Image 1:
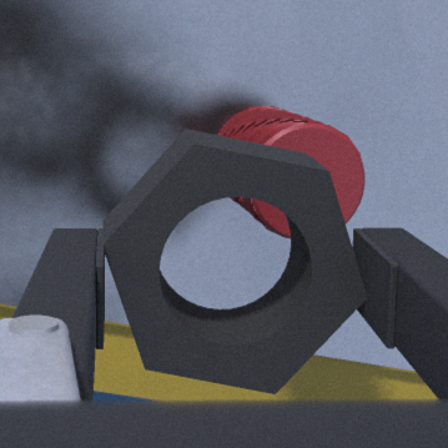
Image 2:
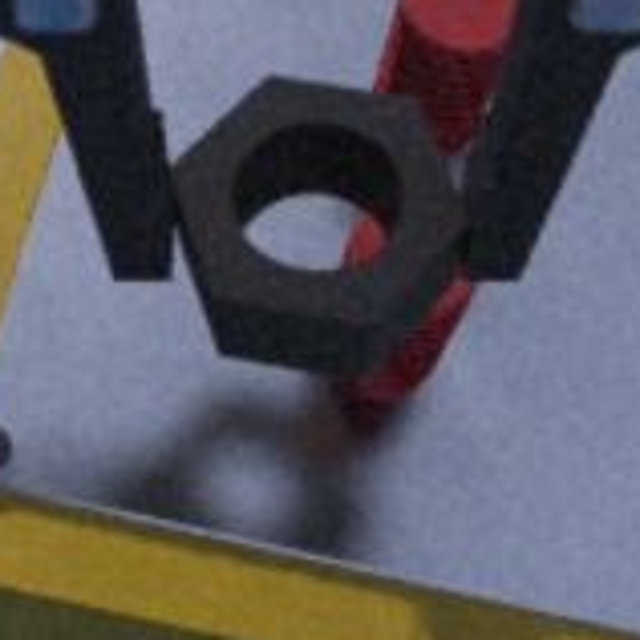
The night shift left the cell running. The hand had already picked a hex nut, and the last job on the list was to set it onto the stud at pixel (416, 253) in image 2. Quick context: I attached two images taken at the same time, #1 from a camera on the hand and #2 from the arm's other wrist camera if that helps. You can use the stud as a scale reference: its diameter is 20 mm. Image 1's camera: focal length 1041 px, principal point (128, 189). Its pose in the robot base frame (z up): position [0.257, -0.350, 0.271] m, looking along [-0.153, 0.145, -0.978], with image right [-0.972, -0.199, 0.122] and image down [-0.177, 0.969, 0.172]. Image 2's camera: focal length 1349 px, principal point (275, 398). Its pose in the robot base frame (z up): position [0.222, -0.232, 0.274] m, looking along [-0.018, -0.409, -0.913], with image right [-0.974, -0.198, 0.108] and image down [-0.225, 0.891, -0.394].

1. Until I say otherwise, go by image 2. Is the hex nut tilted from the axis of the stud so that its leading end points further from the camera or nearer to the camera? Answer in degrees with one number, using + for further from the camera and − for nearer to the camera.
2
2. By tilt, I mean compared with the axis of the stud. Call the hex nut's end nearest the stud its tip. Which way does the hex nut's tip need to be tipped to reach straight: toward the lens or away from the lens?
Toward the lens, by 2°.
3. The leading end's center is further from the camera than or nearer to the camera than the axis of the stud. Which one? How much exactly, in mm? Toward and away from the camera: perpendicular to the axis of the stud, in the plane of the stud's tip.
12 mm nearer
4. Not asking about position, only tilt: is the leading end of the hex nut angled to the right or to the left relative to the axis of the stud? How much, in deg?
6 degrees right
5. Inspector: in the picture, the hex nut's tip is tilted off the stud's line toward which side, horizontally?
Right
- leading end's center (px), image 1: (222, 243)
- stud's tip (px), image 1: (308, 183)
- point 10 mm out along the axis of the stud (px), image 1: (327, 194)
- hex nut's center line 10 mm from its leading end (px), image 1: (230, 259)
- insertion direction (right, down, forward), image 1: [-0.12, -0.17, 0.98]
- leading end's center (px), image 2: (313, 262)
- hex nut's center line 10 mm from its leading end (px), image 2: (316, 223)
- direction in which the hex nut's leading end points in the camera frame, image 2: [0.00, 0.39, 0.92]
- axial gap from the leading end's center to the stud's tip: 9 mm
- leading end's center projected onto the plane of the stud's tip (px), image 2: (305, 294)
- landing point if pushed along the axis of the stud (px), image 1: (210, 230)
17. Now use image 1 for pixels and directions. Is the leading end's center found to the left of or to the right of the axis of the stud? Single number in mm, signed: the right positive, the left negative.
-16
